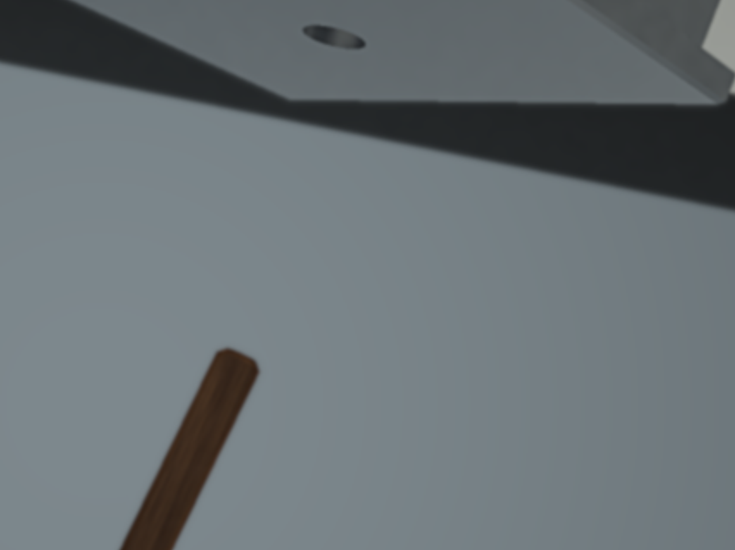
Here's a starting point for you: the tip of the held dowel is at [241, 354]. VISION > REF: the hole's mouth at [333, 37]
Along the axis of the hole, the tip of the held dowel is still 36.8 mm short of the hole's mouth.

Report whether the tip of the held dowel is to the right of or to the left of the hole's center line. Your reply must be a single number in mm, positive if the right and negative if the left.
1.0
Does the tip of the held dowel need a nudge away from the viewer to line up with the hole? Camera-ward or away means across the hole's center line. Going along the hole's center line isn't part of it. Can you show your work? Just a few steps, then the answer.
Tip at [241, 354], hole at [333, 37]
Gap along the axis ≈ 36.8 mm
Pushed straight in, it lands at [336, 57]
Its miss has a component of 18.6 px away from the viewer
Scale that way ≈ 2.42 px/mm
Offset = 18.6 / 2.42 = 7.7 mm
Final answer: no
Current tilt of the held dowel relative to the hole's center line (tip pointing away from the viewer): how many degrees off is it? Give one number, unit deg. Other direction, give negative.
11
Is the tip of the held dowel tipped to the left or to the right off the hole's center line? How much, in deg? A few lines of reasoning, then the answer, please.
Tip at [241, 354]
20 mm back along its center line: [171, 498]
If it were straight, that would be at [194, 502]
The difference has a component of 22.9 px to the left
At about 7.92 px/mm, that's 22.9 / 7.92 = 2.9 mm
Its back end leans asin(2.9 / 20) = 8° that way, so its tip points to the right
Final answer: 8° right
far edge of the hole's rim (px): [331, 46]
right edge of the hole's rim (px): [365, 45]
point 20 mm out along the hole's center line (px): [277, 216]
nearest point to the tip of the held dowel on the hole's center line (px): [232, 356]
